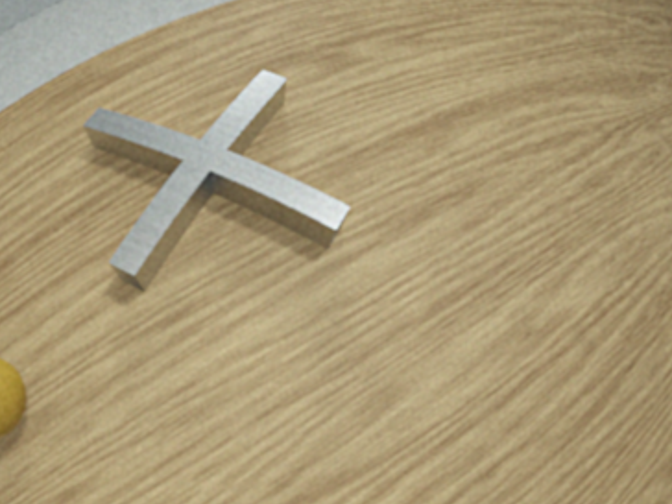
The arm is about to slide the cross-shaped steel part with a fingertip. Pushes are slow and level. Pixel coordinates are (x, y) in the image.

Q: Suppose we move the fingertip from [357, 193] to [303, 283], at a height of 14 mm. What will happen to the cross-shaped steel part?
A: It slides, and turns clockwise by about 30° (seen from above).
